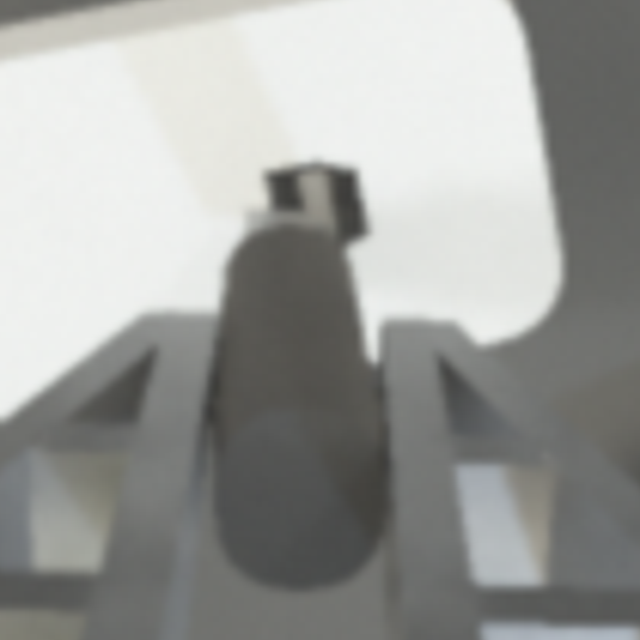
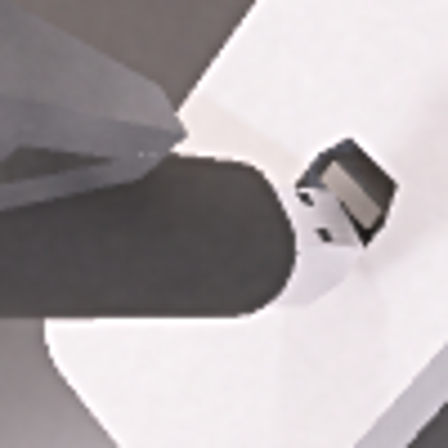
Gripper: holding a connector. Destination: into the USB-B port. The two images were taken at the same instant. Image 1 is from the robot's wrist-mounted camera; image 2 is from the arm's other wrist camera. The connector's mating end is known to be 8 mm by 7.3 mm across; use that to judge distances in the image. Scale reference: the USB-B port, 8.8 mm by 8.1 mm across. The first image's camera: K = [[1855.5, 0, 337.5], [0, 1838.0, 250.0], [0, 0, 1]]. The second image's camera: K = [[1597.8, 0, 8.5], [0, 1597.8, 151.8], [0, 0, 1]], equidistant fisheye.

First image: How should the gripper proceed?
Swing the connector's back end 5° to the far side, pivoting on its leading end. Turn it 13° counterclockwise, as seen from its back end. Move the connector 2.7 mm right and 2.9 mm to the near side. Then guide it straight in.
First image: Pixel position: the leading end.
(285, 255)
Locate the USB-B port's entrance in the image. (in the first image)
(318, 209)
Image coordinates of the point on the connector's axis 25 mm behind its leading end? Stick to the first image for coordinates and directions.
(291, 348)
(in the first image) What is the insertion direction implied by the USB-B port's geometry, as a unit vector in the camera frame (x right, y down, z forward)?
[-0.01, -0.34, 0.94]
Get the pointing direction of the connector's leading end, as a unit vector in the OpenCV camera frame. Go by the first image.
[-0.04, -0.27, 0.96]
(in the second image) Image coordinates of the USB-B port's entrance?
(346, 195)
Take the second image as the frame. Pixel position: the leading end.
(318, 243)
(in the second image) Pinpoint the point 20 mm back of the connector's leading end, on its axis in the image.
(176, 235)
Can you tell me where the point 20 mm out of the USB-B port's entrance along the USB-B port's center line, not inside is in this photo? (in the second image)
(215, 204)
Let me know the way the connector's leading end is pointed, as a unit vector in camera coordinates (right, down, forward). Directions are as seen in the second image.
[0.68, 0.07, 0.73]
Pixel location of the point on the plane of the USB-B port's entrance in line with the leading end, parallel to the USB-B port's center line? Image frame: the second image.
(340, 241)
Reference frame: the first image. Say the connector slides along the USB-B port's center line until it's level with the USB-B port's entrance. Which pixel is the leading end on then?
(285, 240)
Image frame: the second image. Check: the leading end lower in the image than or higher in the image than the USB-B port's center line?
Lower
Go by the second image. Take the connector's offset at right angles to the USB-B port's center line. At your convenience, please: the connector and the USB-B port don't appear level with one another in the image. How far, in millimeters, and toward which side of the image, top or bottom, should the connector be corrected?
Toward the top, 3.8 mm
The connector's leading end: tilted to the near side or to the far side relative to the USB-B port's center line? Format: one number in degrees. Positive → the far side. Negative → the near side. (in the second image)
-1
